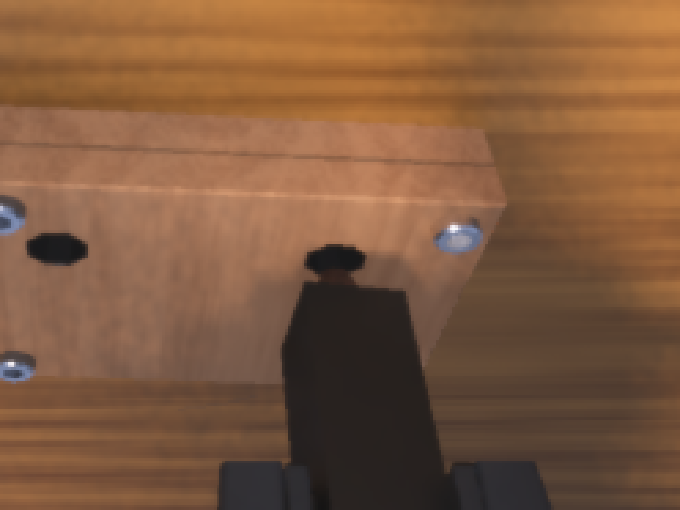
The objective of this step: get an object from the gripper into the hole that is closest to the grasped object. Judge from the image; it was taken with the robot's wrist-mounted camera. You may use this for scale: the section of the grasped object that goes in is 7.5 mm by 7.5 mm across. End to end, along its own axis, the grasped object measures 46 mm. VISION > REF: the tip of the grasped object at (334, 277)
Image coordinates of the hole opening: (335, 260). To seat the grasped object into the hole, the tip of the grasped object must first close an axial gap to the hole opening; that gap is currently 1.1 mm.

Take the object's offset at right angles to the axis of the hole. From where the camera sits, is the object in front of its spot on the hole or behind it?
behind
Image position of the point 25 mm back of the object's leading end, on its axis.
(366, 492)
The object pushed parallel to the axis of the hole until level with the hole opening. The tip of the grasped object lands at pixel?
(333, 268)
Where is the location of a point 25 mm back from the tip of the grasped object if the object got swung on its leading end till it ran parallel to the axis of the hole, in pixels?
(365, 501)
